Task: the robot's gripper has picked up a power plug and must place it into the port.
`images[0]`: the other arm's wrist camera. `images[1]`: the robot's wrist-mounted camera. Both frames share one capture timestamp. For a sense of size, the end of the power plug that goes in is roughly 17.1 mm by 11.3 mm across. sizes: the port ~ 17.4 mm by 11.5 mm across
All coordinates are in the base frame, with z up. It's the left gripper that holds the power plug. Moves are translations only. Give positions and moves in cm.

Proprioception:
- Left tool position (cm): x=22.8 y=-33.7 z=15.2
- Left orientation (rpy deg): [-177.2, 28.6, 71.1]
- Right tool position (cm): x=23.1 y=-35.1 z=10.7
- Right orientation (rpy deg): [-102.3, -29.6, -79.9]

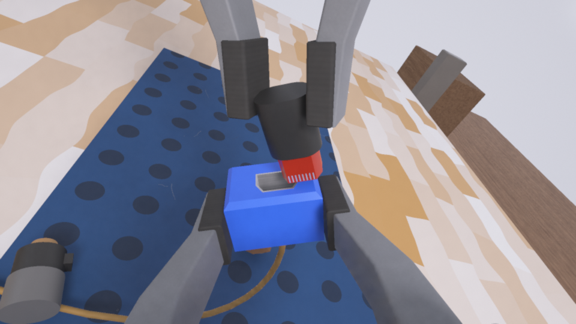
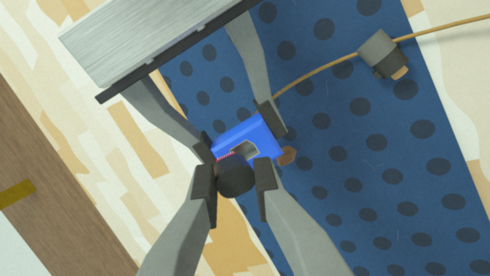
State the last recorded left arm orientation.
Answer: [-177.2, 28.6, 71.1]

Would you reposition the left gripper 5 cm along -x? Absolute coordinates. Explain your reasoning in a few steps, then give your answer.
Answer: Now at x=22.8 y=-33.7 z=15.2
Move by x=-5.0 y=0.0 z=0.0
x: 22.8 - 5.0 = 17.8
y: -33.7 + 0.0 = -33.7
z: 15.2 + 0.0 = 15.2
Answer: x=17.8 y=-33.7 z=15.2
